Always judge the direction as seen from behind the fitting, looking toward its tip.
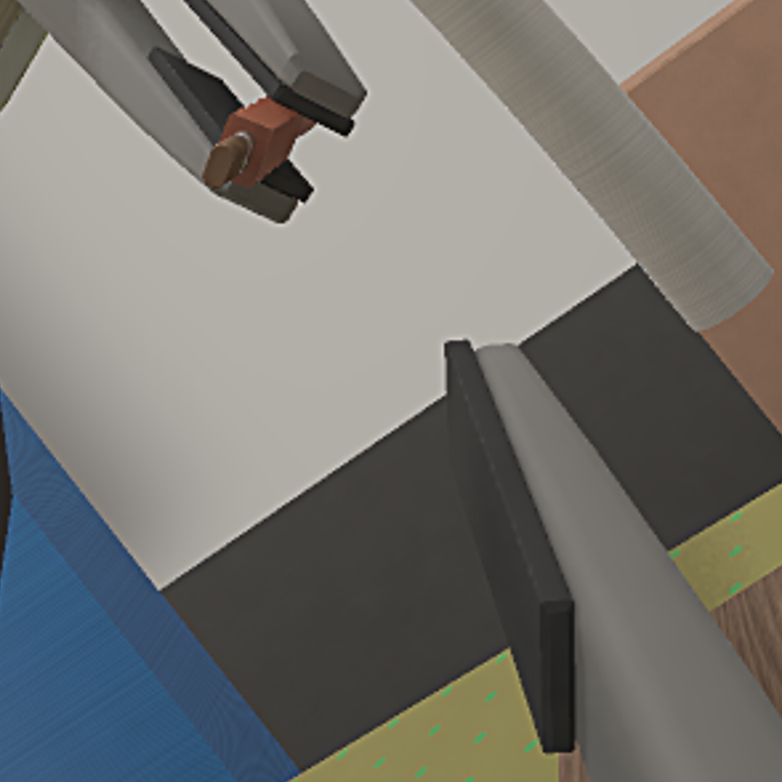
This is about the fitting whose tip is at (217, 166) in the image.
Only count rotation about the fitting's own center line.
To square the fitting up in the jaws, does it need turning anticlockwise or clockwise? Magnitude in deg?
anticlockwise, 11°
